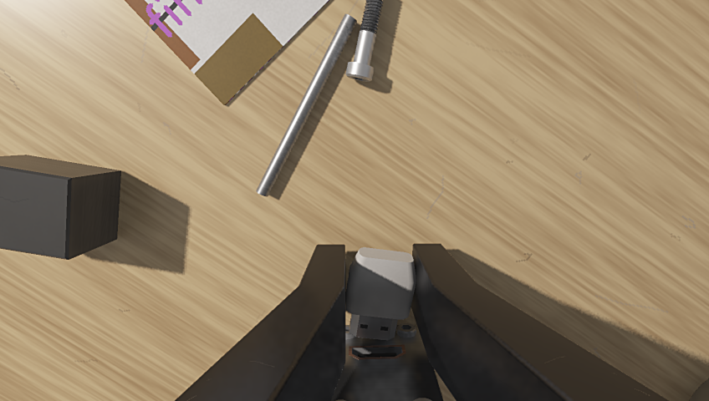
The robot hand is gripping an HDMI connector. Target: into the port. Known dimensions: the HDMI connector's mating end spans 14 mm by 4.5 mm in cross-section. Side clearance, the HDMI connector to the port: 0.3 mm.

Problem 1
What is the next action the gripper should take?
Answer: Tilt the HDMI connector's tail end 11 degrees left and 8 degrees to the far side, pivoting on its tip. Roll it 2 degrees clockwise, as seen from its tail end. Shift the HDMI connector 1.4 mm right and 7.5 mm to the near side. Then slide it straight in.
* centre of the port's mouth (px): [377, 352]
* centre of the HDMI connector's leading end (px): [371, 334]
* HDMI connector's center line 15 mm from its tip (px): [379, 292]
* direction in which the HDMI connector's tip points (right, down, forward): [-0.14, 0.94, 0.31]
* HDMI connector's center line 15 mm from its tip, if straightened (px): [369, 288]
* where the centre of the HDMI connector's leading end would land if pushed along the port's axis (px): [371, 338]
